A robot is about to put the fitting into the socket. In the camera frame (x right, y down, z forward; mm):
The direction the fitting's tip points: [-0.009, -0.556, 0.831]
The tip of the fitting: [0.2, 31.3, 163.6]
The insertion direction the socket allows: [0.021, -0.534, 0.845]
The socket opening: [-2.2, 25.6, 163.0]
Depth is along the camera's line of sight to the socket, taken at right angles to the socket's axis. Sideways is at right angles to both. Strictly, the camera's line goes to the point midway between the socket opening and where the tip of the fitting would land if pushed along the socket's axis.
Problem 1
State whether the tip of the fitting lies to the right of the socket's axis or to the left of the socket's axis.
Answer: Right
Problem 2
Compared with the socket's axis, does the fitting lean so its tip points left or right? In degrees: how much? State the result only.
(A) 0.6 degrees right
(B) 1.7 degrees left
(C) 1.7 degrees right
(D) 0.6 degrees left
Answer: B
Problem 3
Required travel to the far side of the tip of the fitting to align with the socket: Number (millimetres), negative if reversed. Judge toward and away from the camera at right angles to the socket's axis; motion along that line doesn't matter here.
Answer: -5.1
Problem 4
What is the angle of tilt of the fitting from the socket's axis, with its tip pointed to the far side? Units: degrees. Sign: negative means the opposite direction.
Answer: -1.5
